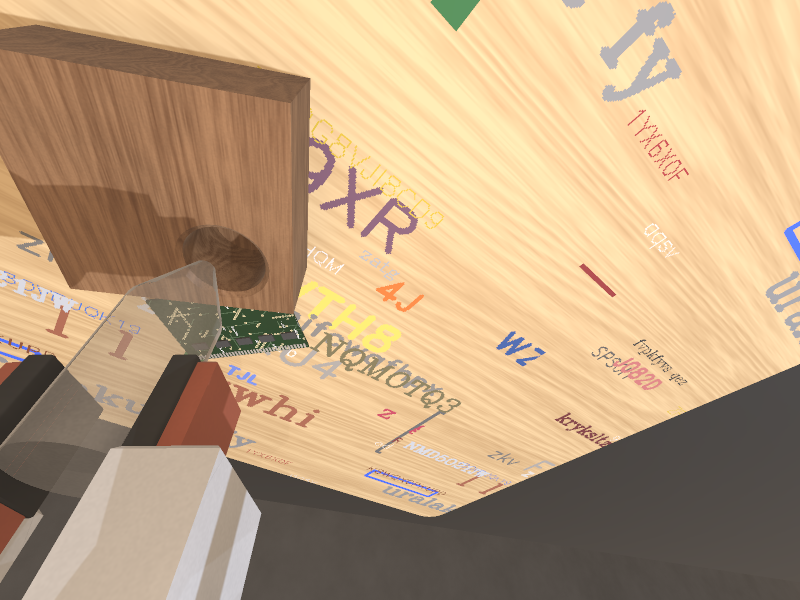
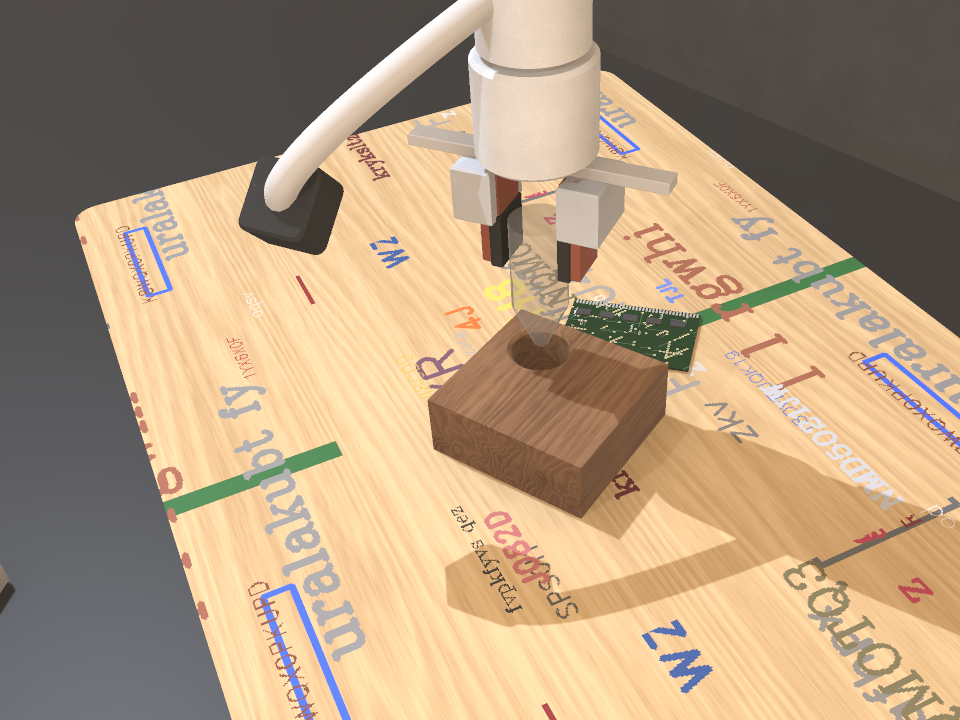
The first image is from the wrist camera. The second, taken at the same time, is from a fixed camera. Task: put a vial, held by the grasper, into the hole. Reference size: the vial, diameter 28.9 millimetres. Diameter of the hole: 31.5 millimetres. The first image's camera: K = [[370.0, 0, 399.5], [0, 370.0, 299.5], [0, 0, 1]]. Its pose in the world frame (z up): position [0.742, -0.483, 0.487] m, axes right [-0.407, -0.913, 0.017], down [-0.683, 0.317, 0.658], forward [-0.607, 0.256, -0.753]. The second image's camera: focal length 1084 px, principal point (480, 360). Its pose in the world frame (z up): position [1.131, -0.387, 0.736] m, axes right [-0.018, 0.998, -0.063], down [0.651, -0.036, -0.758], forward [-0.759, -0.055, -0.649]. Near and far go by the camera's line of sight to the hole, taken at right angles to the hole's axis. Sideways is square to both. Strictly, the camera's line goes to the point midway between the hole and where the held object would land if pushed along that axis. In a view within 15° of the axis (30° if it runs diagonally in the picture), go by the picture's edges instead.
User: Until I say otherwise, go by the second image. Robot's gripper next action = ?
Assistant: Shift the vial 4.9 mm to the far side. Then slide it straight in.
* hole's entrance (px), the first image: (223, 264)
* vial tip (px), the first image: (205, 268)
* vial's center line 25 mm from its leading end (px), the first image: (175, 314)
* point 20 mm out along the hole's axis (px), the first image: (203, 297)
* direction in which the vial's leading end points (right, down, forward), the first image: [-0.02, -0.66, 0.75]
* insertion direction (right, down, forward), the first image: [-0.02, -0.66, 0.75]
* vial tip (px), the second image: (541, 342)
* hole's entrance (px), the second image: (540, 348)
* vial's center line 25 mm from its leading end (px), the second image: (540, 303)
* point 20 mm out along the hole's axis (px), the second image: (539, 318)
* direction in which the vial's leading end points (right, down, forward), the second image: [0.06, 0.76, 0.64]
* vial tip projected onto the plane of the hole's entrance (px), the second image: (541, 354)
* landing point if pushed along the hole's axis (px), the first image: (213, 255)
